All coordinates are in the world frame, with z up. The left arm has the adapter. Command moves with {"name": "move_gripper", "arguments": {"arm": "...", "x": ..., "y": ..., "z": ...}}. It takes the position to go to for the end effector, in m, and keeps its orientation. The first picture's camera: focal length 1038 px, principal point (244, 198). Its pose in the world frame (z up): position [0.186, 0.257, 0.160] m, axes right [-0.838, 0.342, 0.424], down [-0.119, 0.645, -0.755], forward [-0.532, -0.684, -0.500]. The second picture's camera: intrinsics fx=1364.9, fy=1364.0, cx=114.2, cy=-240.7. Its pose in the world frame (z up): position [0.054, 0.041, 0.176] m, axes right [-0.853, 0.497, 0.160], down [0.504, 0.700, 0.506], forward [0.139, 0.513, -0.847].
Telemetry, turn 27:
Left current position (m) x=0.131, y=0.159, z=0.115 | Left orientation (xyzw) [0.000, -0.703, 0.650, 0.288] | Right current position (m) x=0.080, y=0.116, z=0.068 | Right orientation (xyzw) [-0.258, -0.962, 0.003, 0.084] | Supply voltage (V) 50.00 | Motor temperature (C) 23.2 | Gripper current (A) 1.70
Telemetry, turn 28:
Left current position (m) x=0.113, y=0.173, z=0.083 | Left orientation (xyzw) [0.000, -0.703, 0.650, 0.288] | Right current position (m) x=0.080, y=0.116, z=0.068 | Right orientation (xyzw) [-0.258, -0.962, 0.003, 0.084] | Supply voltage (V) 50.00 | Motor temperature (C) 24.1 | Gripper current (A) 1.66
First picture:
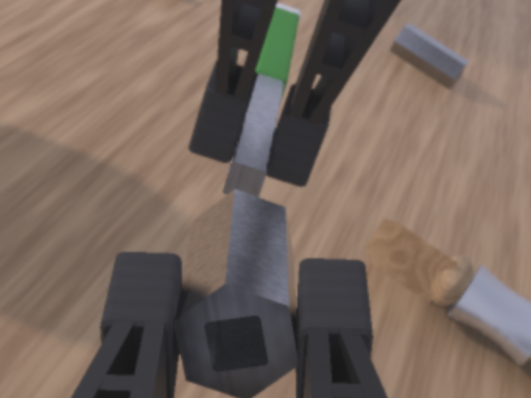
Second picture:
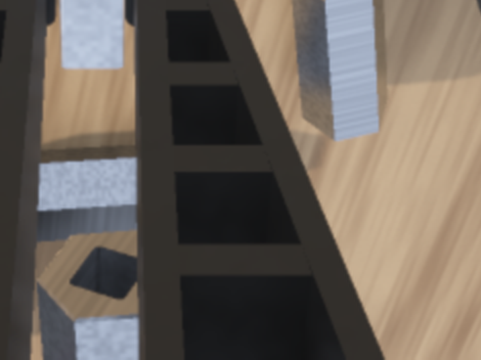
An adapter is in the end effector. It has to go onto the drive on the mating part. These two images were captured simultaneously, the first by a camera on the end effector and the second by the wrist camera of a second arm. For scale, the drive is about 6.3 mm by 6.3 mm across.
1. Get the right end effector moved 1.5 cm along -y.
{"name": "move_gripper", "arguments": {"arm": "right", "x": 0.080, "y": 0.101, "z": 0.068}}
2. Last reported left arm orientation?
[0.000, -0.703, 0.650, 0.288]
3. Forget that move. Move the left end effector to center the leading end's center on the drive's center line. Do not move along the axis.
{"name": "move_gripper", "arguments": {"arm": "left", "x": 0.114, "y": 0.173, "z": 0.080}}
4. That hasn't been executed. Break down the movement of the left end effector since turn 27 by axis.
x=-0.018, y=0.014, z=-0.032
